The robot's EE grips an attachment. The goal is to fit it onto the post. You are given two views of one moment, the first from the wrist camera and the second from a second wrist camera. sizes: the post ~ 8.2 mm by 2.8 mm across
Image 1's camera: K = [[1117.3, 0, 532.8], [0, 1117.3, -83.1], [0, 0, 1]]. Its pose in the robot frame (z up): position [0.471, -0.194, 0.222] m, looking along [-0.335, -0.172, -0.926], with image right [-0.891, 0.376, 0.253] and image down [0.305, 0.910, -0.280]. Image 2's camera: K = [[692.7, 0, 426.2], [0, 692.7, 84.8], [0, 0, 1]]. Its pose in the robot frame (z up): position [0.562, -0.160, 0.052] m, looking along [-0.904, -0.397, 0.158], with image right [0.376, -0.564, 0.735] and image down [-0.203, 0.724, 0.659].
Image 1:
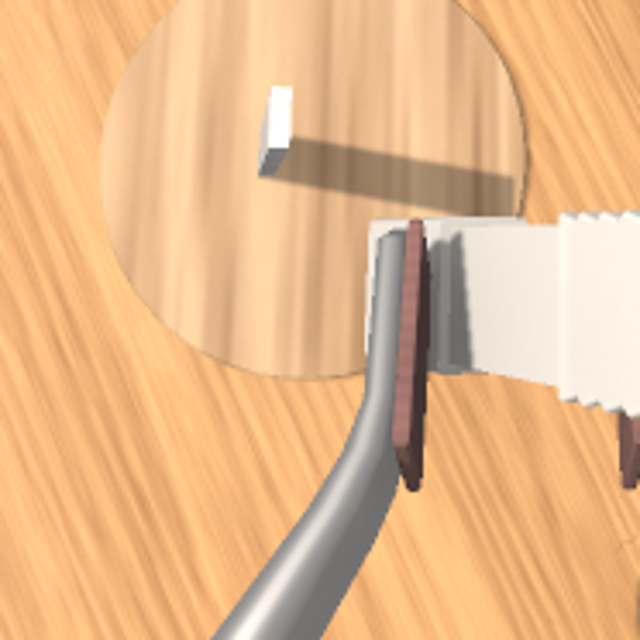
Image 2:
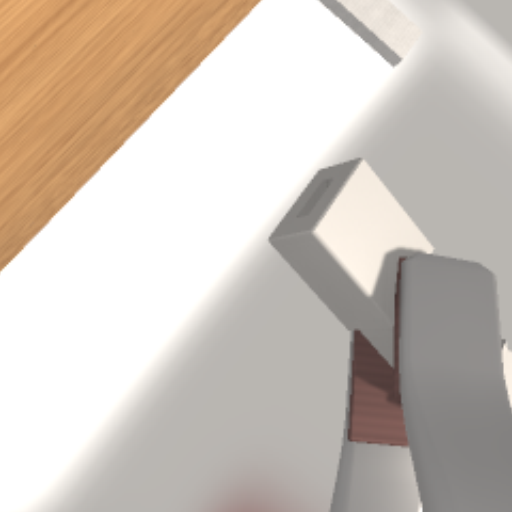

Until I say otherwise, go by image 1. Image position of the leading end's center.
(406, 286)

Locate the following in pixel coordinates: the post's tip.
(280, 117)

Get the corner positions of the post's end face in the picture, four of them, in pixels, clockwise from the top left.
(271, 86), (292, 87), (289, 147), (268, 147)

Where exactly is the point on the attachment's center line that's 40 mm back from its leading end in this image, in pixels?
(570, 300)

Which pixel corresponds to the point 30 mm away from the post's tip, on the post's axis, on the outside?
(292, 86)

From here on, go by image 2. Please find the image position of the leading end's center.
(315, 197)

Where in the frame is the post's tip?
(408, 49)

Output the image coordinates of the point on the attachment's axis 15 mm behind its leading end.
(369, 261)

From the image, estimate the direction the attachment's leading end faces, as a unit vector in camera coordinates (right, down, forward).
[-0.55, -0.77, -0.33]

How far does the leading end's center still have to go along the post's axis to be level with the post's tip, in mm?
4.4 mm

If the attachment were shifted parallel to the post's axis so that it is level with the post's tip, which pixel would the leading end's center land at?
(294, 179)

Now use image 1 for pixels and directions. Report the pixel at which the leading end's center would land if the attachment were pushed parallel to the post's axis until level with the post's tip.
(402, 285)

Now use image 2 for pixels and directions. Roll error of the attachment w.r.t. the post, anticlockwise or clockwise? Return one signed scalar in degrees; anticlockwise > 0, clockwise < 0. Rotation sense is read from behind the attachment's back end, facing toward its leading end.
-1

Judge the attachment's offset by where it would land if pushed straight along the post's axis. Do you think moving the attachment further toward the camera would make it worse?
Yes

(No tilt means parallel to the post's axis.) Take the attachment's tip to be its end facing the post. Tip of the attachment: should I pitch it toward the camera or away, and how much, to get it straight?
Away, 12°

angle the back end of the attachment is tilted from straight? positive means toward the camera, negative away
-12°

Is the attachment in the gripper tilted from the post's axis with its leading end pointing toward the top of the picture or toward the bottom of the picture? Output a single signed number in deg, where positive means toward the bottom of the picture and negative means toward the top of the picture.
-11

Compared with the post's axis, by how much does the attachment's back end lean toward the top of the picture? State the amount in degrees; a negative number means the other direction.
-11

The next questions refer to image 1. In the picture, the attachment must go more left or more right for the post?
More left

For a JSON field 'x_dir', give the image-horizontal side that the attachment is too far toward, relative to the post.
right
